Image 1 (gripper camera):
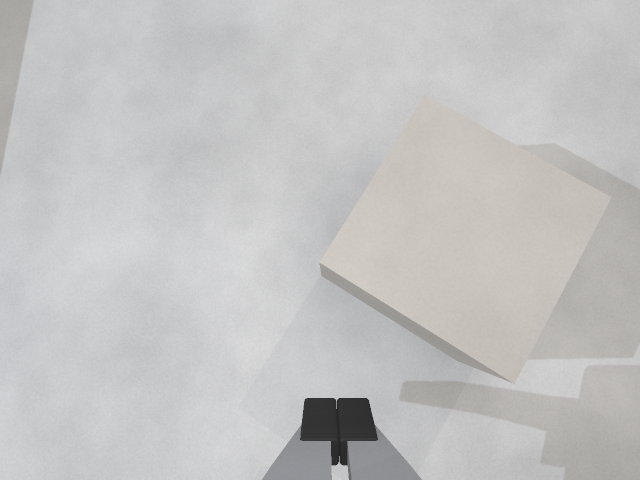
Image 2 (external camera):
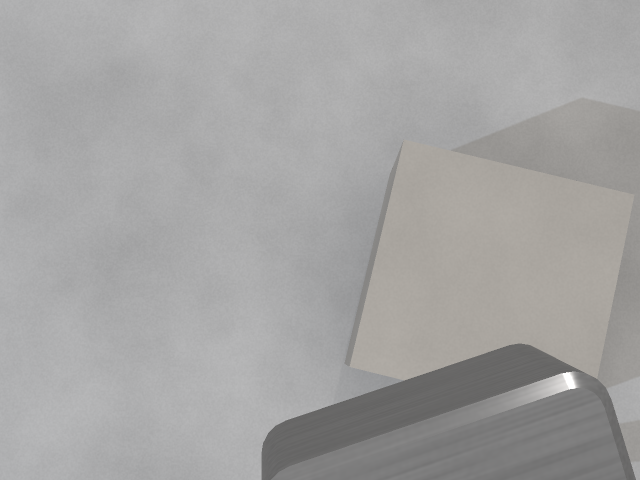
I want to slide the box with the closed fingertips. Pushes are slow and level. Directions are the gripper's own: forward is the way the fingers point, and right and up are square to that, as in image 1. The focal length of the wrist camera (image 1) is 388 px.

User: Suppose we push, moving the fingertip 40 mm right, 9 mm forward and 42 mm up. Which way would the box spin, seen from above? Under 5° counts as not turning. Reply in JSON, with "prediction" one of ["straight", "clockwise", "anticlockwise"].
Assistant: {"prediction": "anticlockwise"}
